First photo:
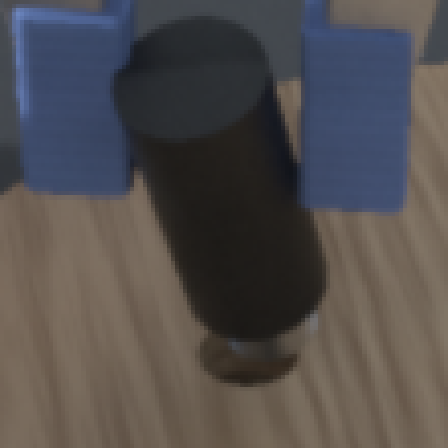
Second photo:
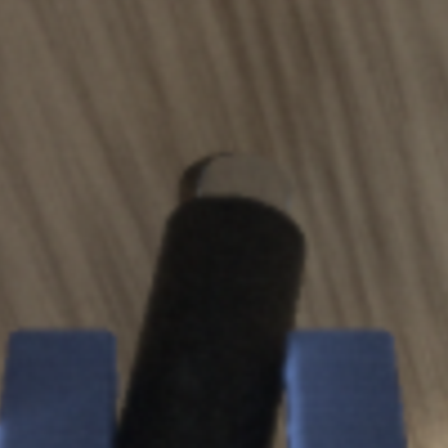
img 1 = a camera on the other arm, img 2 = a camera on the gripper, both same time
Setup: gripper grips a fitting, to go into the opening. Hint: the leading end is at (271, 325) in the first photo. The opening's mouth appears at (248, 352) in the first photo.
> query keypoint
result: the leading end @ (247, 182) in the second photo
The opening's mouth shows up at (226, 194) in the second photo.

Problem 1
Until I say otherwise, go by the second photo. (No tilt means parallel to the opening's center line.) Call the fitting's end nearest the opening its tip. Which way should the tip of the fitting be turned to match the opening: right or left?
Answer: Left
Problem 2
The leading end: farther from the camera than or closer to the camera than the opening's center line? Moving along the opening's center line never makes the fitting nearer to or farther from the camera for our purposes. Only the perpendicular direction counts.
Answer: Closer
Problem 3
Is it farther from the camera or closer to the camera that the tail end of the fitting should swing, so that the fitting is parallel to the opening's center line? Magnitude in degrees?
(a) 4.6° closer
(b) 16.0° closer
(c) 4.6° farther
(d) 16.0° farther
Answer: b
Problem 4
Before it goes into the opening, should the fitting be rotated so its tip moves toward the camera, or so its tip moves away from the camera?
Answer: It should be rotated so its tip moves away from the camera.
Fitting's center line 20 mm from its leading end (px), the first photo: (227, 190)
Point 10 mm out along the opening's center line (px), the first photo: (248, 265)
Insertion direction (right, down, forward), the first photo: [-0.08, 0.80, 0.60]
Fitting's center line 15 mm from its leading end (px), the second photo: (220, 317)
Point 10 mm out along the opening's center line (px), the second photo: (227, 260)
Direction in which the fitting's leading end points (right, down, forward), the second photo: [0.17, -0.73, 0.66]
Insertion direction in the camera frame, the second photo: [0.00, -0.52, 0.85]
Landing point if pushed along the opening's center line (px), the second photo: (247, 173)
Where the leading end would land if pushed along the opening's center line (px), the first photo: (271, 337)
